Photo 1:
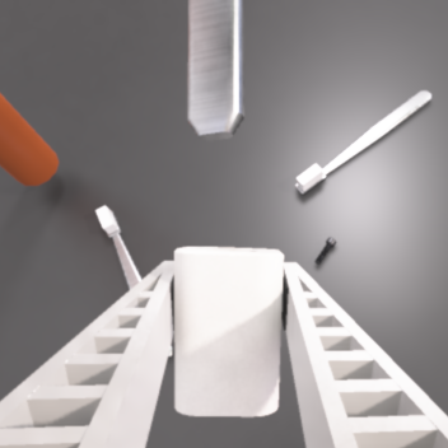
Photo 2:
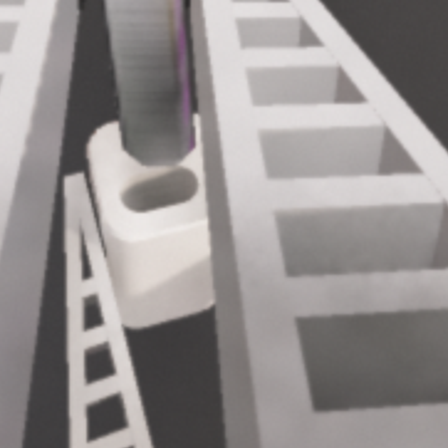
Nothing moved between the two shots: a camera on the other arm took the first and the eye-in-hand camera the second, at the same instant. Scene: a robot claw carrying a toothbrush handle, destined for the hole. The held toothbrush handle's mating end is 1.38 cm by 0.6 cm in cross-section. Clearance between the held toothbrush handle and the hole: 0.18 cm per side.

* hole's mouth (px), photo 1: [227, 250]
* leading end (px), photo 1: [215, 136]
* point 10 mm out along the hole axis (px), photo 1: [227, 212]
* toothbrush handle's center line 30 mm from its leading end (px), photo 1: [215, 12]
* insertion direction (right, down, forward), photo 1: [-0.04, 0.99, 0.17]
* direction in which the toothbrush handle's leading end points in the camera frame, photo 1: [0.01, 1.00, -0.04]
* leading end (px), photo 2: [160, 159]
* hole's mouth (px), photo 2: [159, 188]
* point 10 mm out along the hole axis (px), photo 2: [159, 162]
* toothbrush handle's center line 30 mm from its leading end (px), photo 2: [146, 30]
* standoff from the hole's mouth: 26.8 mm
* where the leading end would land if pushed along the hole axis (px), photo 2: [160, 232]
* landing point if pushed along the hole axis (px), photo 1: [214, 251]

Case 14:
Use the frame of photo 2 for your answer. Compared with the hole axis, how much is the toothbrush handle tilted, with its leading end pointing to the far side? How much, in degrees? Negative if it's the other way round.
-11

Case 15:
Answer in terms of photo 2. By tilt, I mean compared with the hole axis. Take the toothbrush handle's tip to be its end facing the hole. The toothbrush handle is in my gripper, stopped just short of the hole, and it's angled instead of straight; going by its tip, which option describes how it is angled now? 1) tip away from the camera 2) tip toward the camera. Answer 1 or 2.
2

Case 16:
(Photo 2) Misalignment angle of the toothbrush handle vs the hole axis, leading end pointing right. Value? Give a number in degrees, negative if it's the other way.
5

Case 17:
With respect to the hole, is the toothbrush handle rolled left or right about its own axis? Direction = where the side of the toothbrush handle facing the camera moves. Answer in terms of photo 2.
left

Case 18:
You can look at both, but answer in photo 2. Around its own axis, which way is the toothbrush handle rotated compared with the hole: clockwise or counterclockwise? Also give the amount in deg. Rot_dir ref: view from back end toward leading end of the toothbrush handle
clockwise, 20°

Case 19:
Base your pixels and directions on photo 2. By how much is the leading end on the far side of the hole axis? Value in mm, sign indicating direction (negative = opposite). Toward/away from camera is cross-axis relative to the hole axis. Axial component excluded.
-10.4

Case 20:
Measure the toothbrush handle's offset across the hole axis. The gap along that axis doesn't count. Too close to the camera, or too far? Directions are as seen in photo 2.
Too close.
